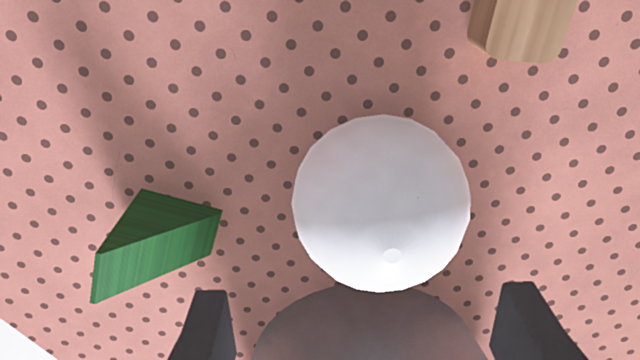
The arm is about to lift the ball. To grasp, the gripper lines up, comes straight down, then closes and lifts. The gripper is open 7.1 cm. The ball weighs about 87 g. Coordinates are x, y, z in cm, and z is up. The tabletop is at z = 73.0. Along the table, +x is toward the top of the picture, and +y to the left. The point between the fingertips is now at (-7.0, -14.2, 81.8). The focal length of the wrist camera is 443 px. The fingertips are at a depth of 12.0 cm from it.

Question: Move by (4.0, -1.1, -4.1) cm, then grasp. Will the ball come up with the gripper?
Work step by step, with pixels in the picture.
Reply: Open fingertips: (277, 127) and (506, 121)
Their height above the table: 4.7 cm
Way in: clear.
The fingers overlap it by 0.5 cm from their tips.
They meet a corner or a slope.
That's too steep for friction to hold.
Answer: No.

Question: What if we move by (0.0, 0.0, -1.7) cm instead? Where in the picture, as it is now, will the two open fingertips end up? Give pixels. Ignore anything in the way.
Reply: (241, 278) and (474, 272)

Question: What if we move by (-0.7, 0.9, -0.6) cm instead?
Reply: (206, 324) and (451, 318)

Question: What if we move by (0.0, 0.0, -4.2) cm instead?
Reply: (251, 233) and (452, 228)

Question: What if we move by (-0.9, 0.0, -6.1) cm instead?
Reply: (259, 224) and (436, 220)

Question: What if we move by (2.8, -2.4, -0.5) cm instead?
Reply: (322, 227) and (604, 219)
